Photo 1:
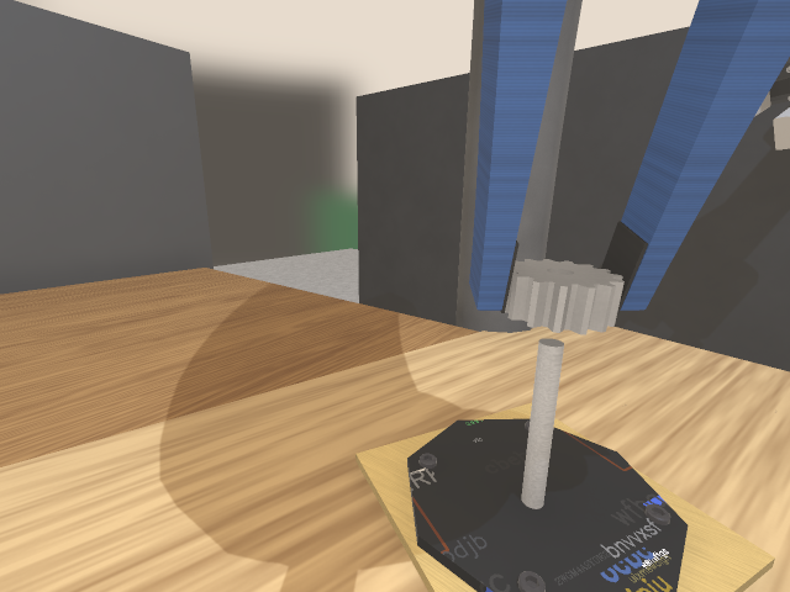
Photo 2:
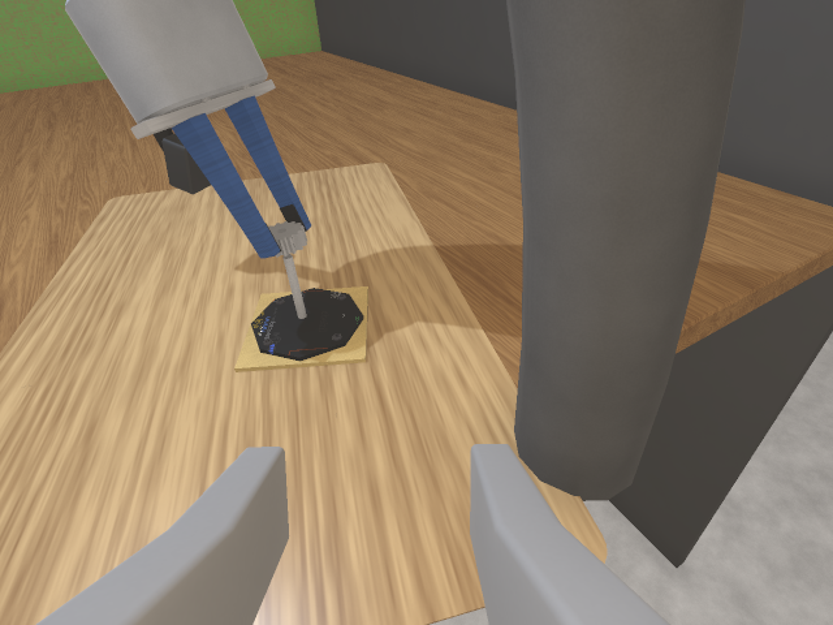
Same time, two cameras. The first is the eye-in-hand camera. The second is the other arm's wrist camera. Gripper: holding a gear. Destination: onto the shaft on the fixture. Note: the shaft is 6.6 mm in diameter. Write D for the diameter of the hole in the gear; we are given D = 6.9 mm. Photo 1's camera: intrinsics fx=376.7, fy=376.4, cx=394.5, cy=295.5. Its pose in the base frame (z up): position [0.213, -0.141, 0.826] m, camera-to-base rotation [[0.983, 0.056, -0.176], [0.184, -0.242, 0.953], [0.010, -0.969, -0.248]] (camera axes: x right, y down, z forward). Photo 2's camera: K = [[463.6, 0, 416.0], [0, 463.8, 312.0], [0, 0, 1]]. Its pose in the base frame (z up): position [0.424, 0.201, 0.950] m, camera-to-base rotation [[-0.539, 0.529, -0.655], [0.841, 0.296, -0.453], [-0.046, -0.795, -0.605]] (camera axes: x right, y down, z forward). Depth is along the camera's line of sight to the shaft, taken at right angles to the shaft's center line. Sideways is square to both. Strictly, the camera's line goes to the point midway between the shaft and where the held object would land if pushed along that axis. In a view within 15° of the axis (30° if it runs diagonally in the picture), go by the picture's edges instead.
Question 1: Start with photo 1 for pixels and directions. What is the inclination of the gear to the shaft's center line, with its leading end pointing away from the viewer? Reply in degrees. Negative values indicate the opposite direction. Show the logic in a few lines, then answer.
Leading end at (553, 312)
10 mm back along its center line: (559, 277)
If it were straight, that would be at (557, 277)
The difference has a component of 0.4 px toward the viewer
At about 0.66 px/mm, that's 0.4 / 0.66 = 0.6 mm
Its upper end leans asin(0.6 / 10) = 3° that way, so its leading end points away from the viewer
So: 3
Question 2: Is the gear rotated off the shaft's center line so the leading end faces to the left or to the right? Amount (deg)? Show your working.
Leading end at (553, 312)
10 mm back along its center line: (559, 277)
If it were straight, that would be at (557, 277)
The difference has a component of 1.6 px to the right
At about 4.02 px/mm, that's 1.6 / 4.02 = 0.4 mm
Its upper end leans asin(0.4 / 10) = 2° that way, so its leading end points to the left
So: 2 deg left
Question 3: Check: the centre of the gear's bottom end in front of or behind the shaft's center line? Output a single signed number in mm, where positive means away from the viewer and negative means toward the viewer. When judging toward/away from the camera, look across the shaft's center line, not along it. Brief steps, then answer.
Photo 1: leading end at (553, 312), shaft at (551, 342)
Photo 2: leading end at (286, 246), shaft at (287, 256)
Let g be the gap along the axis, d the offset away from photo 1's camera, and s the offset to the right in photo 1
s ≈ -0.4 mm
In photo 1 it looks 8.4 mm out along the axis: 0.94 g + 0.33 d = 8.4
In photo 2 it looks 7.1 mm out along the axis: 0.88 g - 0.43 d - 0.2 s = 7.1
Solving: g = 8.5 mm, d = 1.1 mm
So: 1.1
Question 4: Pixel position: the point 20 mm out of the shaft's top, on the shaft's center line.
(560, 272)
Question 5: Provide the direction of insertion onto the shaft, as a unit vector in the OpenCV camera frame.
[-0.01, 0.97, 0.25]
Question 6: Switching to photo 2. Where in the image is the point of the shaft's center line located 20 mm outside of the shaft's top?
(281, 230)
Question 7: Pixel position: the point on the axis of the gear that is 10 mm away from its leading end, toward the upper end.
(282, 233)
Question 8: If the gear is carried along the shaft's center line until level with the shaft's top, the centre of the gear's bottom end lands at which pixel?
(288, 256)
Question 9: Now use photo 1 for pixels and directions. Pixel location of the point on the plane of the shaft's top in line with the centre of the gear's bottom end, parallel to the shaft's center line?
(550, 340)
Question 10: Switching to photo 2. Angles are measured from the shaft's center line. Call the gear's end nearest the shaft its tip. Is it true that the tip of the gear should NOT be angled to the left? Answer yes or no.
no
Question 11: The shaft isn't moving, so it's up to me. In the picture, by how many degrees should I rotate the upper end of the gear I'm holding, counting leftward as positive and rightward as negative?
-4°
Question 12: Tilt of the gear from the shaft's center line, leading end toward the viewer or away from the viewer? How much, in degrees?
2 deg toward
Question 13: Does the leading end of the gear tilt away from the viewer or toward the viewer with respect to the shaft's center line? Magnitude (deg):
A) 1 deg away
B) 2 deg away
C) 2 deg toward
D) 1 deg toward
C
